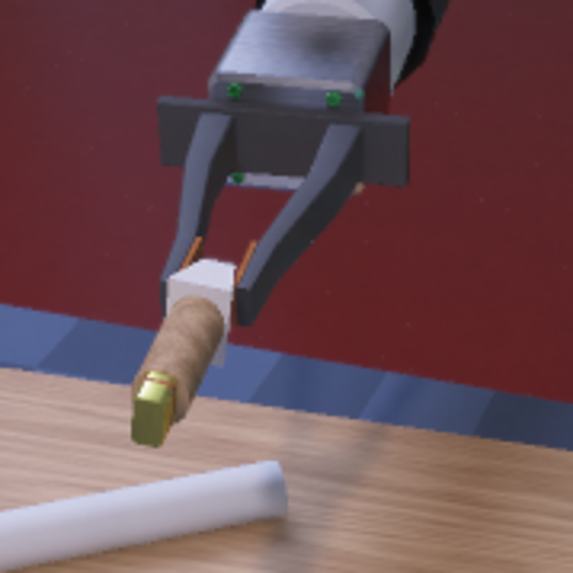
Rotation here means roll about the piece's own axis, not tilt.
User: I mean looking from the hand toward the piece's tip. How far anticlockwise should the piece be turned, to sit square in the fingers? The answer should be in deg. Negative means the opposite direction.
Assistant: -7
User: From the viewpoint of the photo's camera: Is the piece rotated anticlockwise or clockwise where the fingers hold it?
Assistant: Clockwise
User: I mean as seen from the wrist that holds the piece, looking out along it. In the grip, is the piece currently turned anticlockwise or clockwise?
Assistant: Anticlockwise
